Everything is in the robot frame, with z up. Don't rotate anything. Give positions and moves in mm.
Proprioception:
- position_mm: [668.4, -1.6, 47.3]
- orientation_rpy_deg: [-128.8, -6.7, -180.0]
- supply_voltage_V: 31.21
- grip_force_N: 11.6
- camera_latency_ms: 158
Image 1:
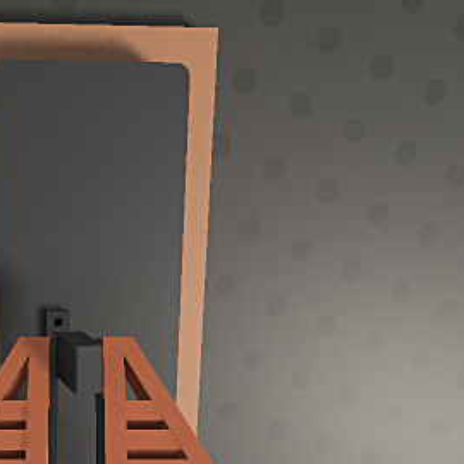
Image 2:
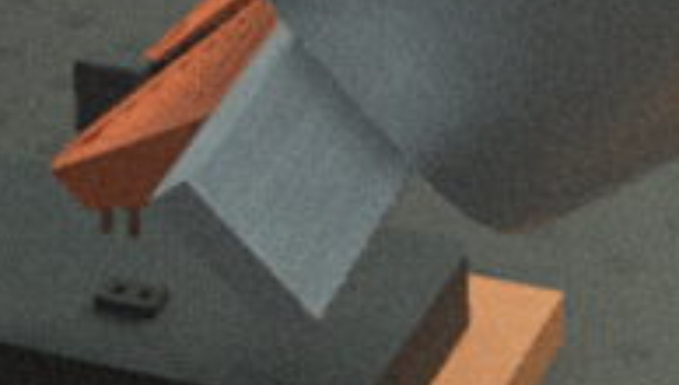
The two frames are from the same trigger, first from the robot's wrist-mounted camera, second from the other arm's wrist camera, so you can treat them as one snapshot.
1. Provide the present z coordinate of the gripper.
47.3
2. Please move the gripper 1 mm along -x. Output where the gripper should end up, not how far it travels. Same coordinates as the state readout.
[667.4, -1.6, 47.3]
